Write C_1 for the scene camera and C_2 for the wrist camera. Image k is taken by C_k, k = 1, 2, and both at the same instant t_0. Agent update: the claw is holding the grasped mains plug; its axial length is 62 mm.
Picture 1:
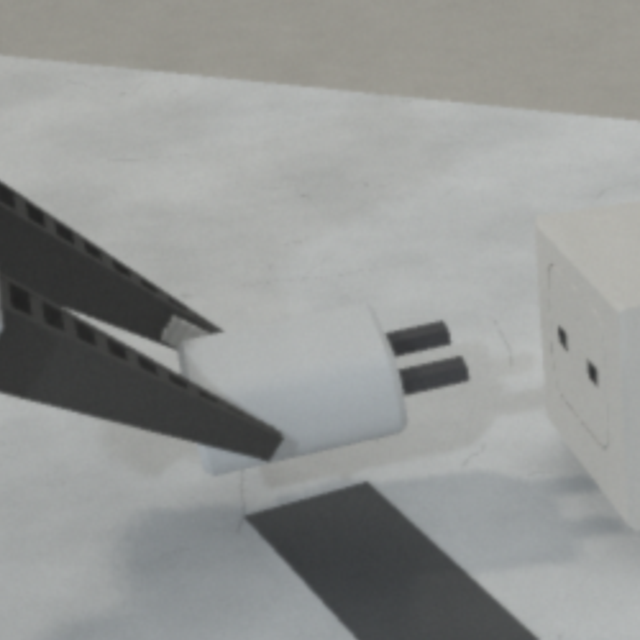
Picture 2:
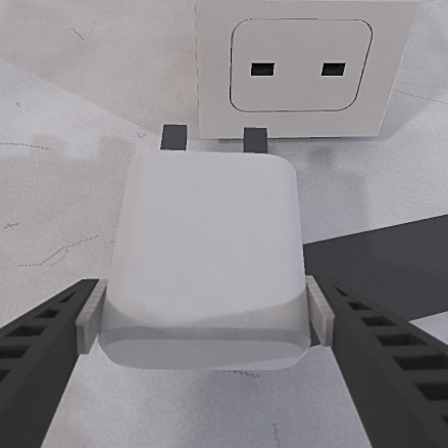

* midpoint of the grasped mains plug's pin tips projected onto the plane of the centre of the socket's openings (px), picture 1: (545, 335)
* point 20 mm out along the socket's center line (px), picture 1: (491, 369)
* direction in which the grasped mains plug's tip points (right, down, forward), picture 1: [0.94, -0.23, 0.25]
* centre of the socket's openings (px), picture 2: (298, 69)
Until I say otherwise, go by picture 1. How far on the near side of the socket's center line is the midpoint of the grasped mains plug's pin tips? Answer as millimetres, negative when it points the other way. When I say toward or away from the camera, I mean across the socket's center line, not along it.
-25.8
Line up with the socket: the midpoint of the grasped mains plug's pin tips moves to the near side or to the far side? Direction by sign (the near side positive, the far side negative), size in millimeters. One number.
25.8
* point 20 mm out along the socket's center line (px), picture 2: (308, 111)
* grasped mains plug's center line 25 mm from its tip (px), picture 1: (351, 373)
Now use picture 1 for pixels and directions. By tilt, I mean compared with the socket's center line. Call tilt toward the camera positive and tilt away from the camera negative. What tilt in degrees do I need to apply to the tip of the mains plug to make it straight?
-5°
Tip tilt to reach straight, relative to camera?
5° away from the camera.
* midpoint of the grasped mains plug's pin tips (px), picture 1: (457, 349)
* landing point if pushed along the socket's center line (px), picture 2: (213, 83)
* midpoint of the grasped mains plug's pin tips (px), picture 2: (215, 129)
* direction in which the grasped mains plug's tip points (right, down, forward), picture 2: [-0.01, -0.79, 0.62]
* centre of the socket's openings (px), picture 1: (577, 355)
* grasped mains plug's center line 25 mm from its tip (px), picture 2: (212, 203)
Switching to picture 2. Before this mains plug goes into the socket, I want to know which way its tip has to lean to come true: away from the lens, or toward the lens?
Away from the lens
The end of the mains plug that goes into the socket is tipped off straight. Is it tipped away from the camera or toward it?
toward
